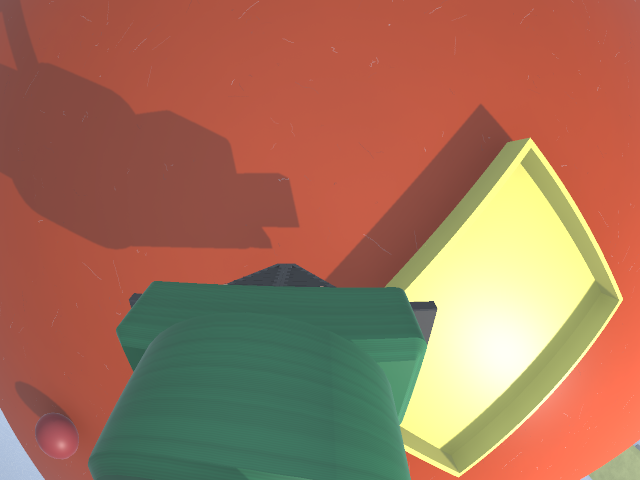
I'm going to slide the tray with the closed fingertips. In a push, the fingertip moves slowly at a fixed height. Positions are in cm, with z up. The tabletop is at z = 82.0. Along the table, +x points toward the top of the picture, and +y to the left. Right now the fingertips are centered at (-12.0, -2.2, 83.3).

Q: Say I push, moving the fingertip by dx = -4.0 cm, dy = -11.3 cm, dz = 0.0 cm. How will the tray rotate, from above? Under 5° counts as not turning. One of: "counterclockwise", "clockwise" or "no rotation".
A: no rotation

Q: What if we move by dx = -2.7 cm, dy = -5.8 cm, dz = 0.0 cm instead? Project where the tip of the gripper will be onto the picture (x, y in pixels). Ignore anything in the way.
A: (394, 314)

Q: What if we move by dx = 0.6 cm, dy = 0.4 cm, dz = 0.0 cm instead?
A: (277, 255)
